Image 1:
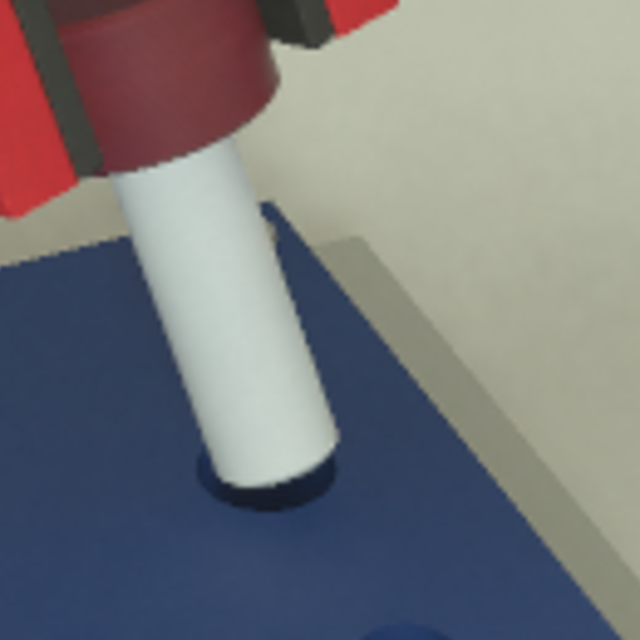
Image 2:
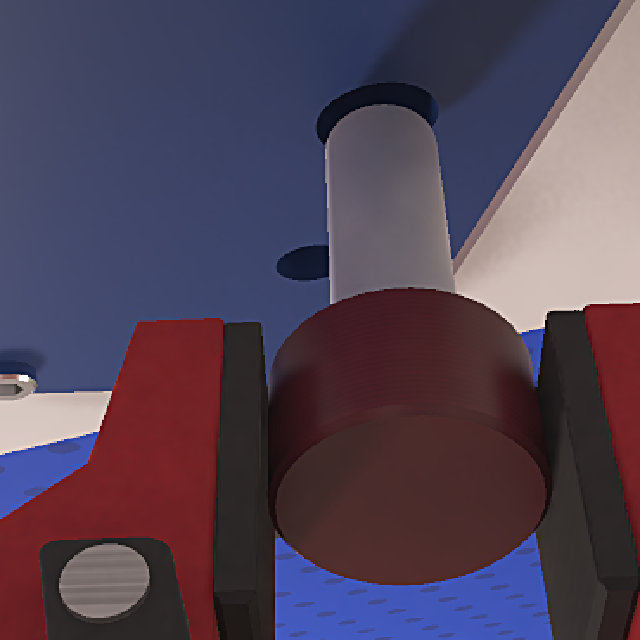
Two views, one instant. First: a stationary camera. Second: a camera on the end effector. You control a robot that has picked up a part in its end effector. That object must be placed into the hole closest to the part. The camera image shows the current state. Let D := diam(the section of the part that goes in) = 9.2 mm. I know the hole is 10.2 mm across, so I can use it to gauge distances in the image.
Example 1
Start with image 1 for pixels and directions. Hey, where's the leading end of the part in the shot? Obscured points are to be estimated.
(279,459)

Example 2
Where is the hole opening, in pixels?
(266,468)

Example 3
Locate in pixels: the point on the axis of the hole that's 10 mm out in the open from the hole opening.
(264,355)

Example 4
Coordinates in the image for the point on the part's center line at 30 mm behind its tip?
(143,77)

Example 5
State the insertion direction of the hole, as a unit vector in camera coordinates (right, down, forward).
[-0.07, 0.72, 0.69]

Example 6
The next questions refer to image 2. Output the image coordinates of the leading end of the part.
(380,147)

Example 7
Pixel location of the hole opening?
(377,120)

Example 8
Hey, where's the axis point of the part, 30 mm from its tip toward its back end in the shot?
(402,415)

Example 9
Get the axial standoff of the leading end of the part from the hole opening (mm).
1.6 mm

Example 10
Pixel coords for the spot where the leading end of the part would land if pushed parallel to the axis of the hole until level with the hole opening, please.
(377,130)

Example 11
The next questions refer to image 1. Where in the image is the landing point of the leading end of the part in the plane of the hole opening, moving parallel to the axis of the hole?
(279,477)

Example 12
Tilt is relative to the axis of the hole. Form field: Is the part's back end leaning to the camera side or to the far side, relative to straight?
The back end leans 13° to the far side.

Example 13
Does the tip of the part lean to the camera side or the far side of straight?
It leans to the camera side, by 13°.

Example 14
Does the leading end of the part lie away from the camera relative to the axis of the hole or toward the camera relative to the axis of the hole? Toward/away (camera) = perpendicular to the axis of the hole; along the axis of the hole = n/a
Toward

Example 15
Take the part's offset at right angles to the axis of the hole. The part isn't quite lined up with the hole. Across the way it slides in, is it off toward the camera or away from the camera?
toward

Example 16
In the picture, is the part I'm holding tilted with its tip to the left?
No

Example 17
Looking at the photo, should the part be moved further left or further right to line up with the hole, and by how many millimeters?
Further left, 1.0 mm

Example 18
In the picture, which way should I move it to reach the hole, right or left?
left

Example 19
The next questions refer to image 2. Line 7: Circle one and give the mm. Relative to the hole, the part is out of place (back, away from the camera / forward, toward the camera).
Back, away from the camera, 1.4 mm

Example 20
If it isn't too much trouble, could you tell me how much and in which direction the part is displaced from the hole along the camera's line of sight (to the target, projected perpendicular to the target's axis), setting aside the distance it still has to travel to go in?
1.4 mm away from the camera
